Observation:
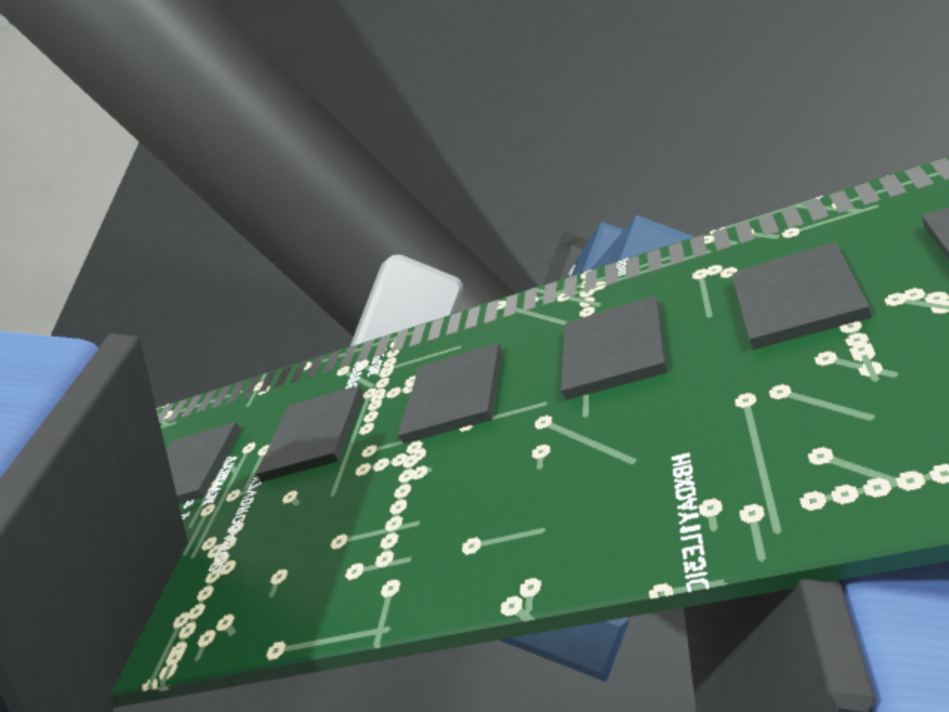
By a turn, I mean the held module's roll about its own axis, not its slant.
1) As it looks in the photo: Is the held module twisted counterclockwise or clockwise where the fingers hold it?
Counterclockwise
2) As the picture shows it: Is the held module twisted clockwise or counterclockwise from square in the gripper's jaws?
Counterclockwise
